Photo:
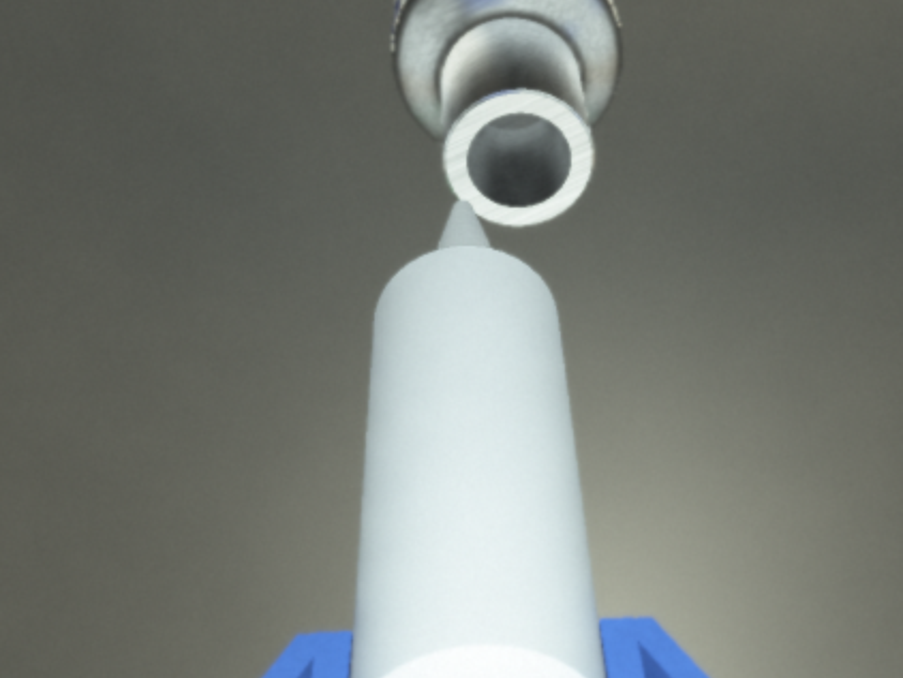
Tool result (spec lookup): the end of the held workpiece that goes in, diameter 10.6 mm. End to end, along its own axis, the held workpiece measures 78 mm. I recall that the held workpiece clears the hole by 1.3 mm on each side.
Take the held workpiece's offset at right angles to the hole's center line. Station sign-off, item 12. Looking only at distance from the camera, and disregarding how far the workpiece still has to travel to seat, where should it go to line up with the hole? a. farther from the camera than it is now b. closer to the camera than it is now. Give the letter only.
a
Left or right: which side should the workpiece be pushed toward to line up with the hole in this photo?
right
